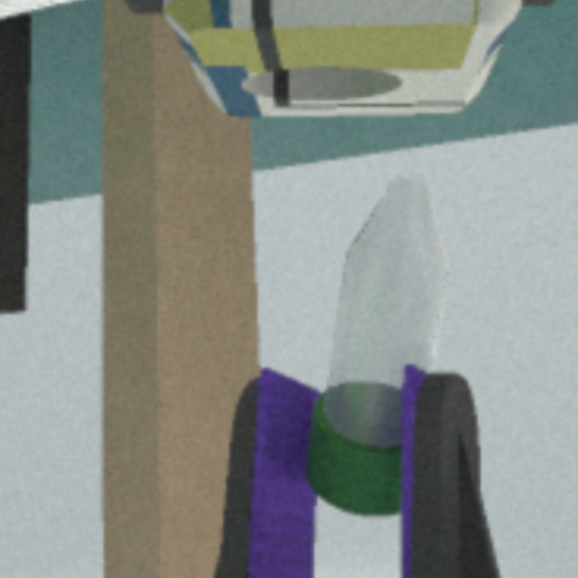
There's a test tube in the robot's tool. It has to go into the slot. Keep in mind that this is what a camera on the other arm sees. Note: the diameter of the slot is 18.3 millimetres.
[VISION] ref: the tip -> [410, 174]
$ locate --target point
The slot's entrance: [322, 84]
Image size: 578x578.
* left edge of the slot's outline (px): [242, 86]
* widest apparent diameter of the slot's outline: 160 px
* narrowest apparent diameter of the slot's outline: 34 px
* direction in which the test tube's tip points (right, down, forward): [0.13, -0.96, -0.23]
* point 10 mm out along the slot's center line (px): [323, 173]
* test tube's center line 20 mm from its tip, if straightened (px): [416, 322]
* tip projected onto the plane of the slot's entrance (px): [409, 139]
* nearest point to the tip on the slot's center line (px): [323, 128]
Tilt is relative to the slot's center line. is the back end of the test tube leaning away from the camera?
yes
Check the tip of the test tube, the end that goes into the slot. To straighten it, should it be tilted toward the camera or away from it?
Away from it
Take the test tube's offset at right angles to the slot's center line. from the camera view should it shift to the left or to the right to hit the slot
to the left
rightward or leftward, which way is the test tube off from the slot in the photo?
rightward
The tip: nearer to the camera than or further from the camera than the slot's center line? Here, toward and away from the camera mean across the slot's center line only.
further
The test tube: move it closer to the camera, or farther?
Closer
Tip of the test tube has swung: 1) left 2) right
2
